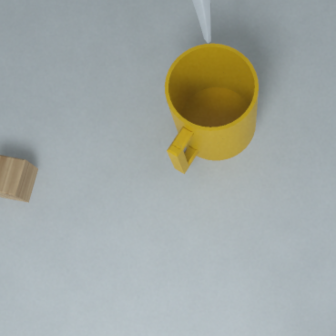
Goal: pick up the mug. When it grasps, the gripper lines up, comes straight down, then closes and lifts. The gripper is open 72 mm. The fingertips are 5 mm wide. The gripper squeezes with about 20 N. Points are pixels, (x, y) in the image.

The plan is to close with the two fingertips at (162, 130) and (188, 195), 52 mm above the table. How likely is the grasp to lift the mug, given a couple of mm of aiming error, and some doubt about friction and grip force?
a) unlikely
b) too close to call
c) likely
b
